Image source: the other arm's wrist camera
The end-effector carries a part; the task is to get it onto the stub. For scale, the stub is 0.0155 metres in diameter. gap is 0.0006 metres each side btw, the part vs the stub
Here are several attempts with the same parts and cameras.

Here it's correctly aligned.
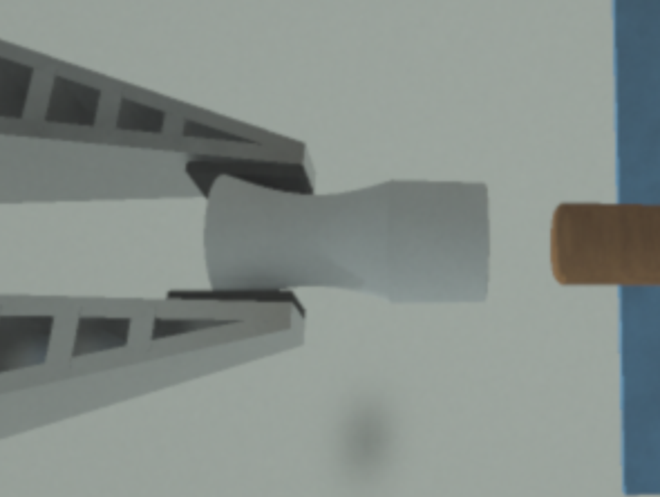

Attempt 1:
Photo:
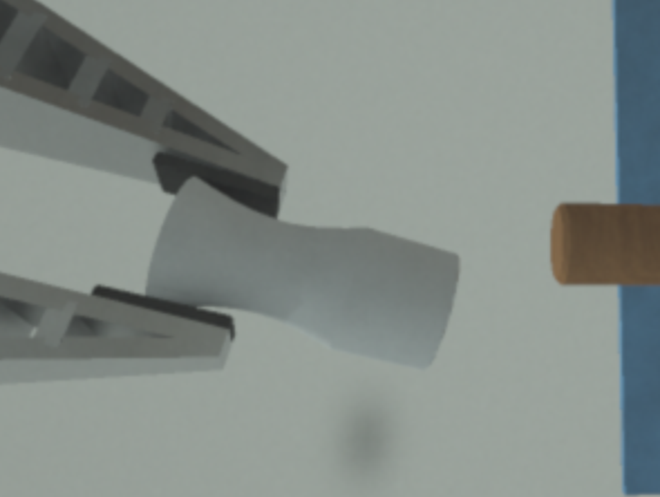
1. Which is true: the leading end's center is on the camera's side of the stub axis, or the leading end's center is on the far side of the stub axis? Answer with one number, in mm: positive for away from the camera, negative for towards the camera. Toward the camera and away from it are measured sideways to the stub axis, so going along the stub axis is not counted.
0.6
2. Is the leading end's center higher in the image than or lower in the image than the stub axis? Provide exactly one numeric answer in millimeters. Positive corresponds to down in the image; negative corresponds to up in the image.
12.5
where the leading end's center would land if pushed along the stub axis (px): (555, 310)

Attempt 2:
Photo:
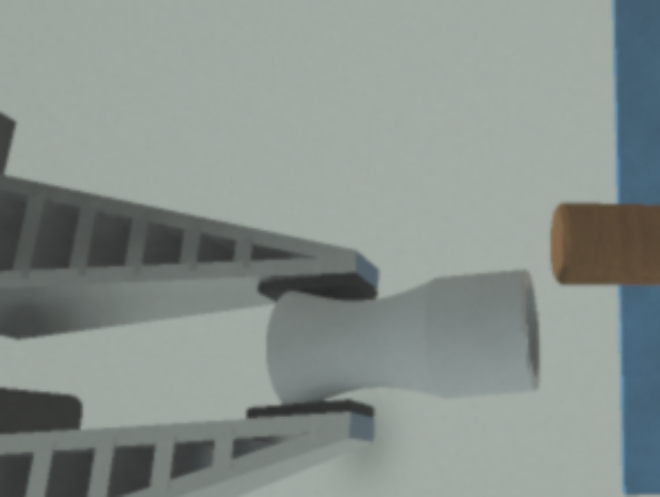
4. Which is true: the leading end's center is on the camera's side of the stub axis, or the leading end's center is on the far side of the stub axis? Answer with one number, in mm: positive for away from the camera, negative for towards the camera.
-3.9
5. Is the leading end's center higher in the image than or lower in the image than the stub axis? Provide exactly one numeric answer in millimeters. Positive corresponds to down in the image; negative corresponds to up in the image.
15.7
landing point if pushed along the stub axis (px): (560, 329)
